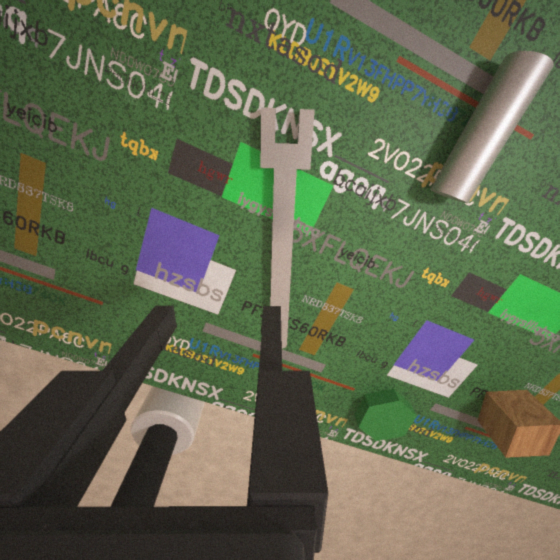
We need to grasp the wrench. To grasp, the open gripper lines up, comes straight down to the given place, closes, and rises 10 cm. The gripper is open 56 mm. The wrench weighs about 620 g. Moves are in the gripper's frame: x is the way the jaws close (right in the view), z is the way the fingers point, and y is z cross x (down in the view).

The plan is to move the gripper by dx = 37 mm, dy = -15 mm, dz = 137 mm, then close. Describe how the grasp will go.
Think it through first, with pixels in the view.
Open fingertips: [251, 237] and [304, 237]
Their height above the table: 9 mm
Way in: clear.
The fingers overlap it by 4 mm from their tips.
Width at the pads: 21 mm
Once gripped, the pads press on it head-on.
Weight: about 620 g
Center of mass: [282, 236], 1 mm horizontally from the middle of where it's gripped
The pads can hold that.
Answer: It's held firmly, and lifts cleanly.
